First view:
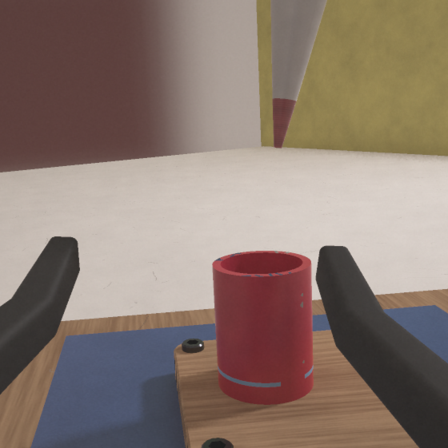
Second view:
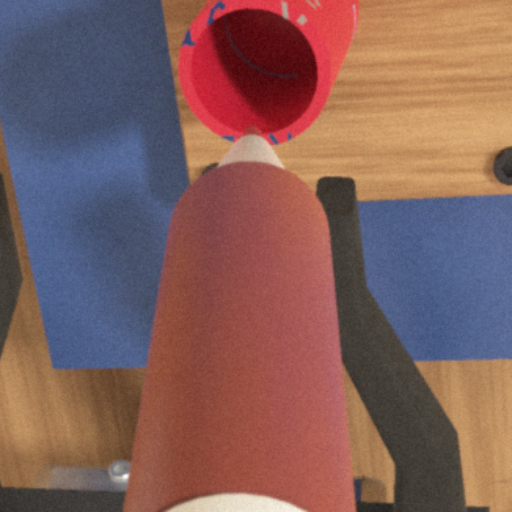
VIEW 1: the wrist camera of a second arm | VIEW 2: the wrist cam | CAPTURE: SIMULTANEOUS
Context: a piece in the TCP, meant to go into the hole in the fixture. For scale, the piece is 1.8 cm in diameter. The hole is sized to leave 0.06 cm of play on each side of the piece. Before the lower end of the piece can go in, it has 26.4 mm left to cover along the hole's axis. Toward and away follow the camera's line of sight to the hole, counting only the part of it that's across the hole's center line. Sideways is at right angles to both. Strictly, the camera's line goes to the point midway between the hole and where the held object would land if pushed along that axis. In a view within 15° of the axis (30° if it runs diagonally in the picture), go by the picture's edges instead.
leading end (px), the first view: (277, 147)
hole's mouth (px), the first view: (261, 262)
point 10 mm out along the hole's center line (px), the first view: (259, 220)
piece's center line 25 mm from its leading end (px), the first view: (293, 35)
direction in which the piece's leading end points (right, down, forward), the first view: [-0.12, 0.99, 0.11]
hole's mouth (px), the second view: (254, 72)
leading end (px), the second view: (252, 132)
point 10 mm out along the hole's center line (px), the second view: (240, 96)
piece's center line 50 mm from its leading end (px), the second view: (247, 262)
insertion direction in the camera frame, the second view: [0.22, -0.55, 0.80]
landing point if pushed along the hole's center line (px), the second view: (285, 64)
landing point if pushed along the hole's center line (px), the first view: (280, 260)

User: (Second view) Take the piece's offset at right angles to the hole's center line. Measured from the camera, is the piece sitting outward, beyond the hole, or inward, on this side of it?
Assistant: Inward

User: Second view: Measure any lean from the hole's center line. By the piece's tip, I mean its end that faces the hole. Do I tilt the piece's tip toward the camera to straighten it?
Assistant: Yes.

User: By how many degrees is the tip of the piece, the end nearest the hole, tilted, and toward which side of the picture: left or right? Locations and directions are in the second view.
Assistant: 6.5° to the left

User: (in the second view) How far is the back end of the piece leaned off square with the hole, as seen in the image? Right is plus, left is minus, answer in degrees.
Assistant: 6.5°

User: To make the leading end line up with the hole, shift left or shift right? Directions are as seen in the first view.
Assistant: left

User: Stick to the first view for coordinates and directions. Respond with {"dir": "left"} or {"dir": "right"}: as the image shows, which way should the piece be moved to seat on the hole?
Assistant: {"dir": "left"}
